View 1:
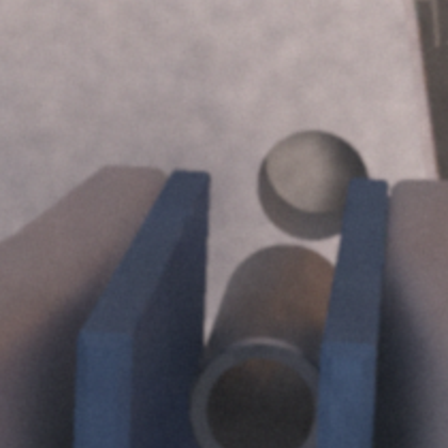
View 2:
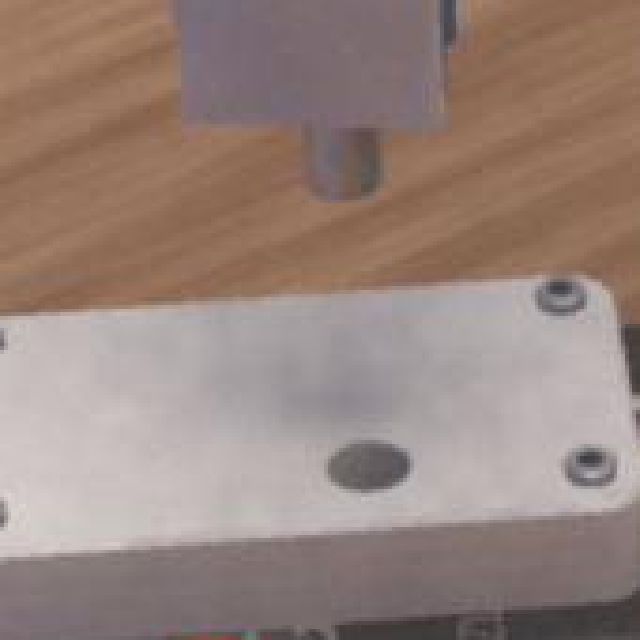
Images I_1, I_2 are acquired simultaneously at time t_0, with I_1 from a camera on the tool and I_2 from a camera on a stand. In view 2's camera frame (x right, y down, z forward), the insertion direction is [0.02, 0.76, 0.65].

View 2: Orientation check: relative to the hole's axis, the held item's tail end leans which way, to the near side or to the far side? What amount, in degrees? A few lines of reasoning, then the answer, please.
If it were straight, the held item would be seen about 57° from end-on
It's seen about 57° from end-on
Its tail end leans 57 - 57 = 0°
Final answer: 0°
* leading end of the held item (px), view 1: (286, 305)
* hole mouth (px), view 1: (313, 185)
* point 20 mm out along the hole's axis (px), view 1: (298, 245)
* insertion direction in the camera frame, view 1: [-0.03, -0.12, 0.99]
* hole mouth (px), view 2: (368, 466)
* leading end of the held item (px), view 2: (343, 179)
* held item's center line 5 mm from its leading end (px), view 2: (340, 133)
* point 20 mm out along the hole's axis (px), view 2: (357, 298)
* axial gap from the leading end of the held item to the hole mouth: 33.4 mm
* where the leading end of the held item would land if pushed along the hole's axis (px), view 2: (362, 466)
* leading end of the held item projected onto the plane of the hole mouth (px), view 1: (313, 193)
